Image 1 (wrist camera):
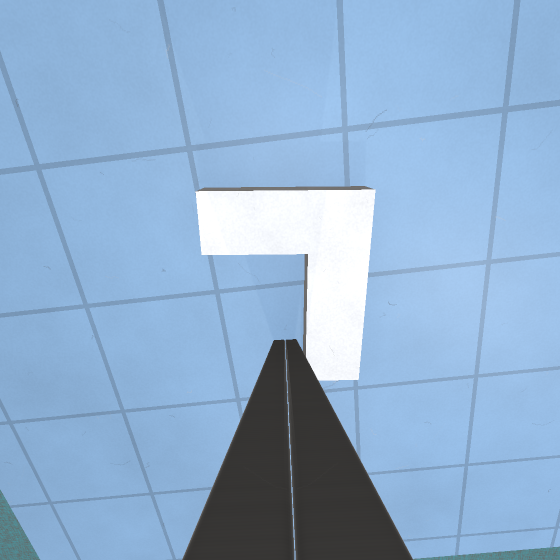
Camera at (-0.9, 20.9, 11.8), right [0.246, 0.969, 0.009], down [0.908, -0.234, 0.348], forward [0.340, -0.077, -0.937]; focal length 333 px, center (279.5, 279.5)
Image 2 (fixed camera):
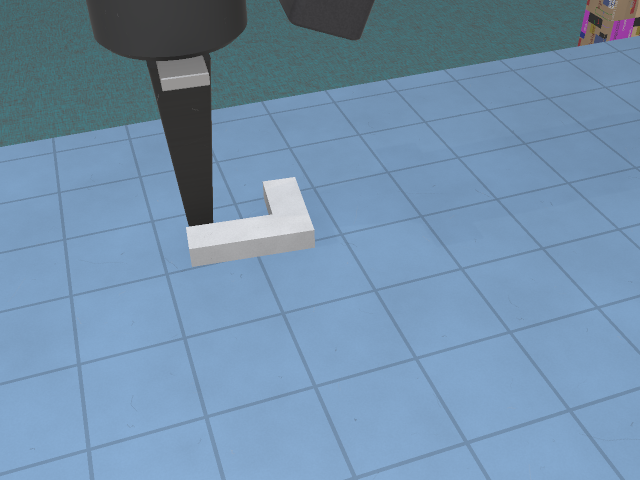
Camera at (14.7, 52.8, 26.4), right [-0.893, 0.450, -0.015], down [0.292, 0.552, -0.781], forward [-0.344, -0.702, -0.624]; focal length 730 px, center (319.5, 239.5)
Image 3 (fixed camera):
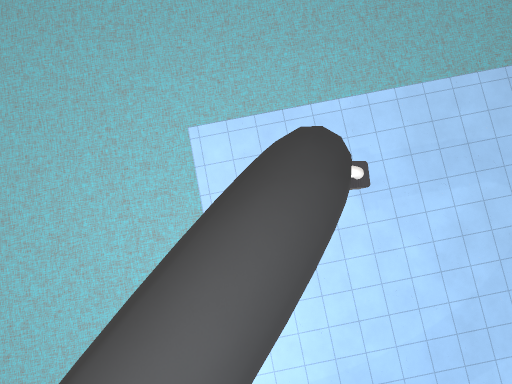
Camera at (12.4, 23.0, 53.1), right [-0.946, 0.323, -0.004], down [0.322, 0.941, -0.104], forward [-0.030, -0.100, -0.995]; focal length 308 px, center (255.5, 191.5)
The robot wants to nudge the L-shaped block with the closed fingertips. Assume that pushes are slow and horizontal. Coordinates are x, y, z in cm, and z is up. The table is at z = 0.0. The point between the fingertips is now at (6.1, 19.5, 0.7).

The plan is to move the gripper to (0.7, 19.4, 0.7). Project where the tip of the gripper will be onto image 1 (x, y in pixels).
(245, 218)

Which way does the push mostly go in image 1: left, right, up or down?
up

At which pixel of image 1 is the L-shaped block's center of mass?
(308, 266)

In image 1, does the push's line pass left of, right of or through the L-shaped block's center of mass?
Left of it

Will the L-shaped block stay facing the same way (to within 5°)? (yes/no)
no
